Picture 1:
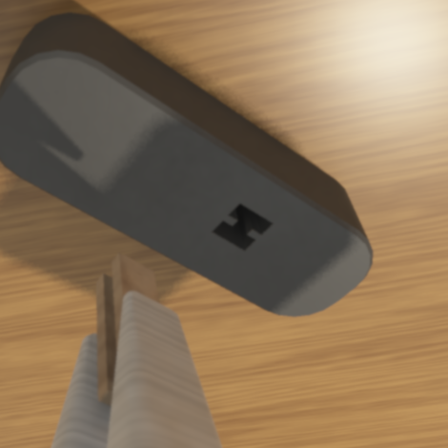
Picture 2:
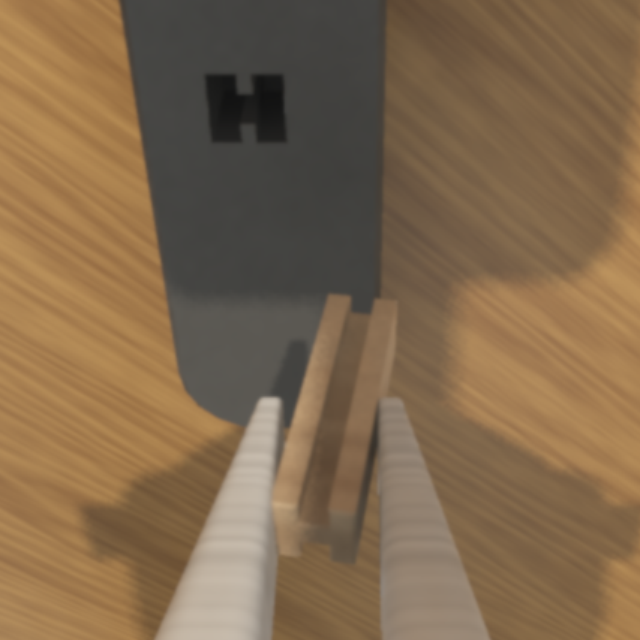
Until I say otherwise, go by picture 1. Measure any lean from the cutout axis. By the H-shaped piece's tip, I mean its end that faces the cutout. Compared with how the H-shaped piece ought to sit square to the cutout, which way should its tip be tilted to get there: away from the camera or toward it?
Toward it
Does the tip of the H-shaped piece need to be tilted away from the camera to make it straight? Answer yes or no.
no
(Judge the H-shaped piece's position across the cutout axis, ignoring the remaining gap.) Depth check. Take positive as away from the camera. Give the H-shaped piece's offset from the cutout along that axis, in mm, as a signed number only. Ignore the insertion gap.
-2.6
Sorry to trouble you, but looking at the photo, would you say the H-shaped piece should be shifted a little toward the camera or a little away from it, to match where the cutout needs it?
away
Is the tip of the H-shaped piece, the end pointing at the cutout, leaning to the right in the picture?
No
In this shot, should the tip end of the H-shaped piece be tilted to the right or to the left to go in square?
It should be tilted to the right.
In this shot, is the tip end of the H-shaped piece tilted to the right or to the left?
It's tilted to the left.
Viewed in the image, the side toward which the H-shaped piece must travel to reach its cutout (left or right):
Right
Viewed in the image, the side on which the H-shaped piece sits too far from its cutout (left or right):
Left
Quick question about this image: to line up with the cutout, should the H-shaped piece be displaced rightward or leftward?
It should be displaced rightward.
